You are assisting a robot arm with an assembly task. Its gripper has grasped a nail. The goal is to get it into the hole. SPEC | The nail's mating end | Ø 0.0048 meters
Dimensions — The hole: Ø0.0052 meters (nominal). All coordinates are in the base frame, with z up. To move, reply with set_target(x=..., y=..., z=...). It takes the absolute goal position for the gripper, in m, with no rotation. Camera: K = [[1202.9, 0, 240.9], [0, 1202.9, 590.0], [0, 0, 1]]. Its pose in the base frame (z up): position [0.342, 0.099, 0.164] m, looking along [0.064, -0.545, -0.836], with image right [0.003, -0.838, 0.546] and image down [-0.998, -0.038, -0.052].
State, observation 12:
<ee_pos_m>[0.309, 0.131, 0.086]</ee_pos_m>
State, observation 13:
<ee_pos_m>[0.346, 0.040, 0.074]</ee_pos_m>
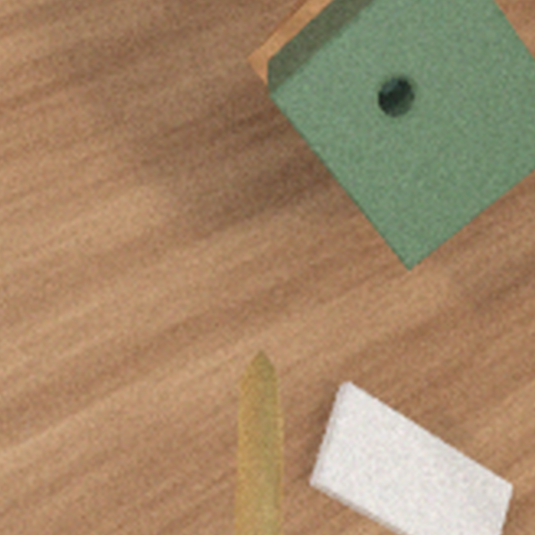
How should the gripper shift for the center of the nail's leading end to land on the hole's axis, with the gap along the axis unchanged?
set_target(x=0.364, y=0.031, z=0.095)
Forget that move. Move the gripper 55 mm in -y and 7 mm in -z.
set_target(x=0.346, y=-0.015, z=0.067)
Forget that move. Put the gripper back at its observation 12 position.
set_target(x=0.309, y=0.131, z=0.086)
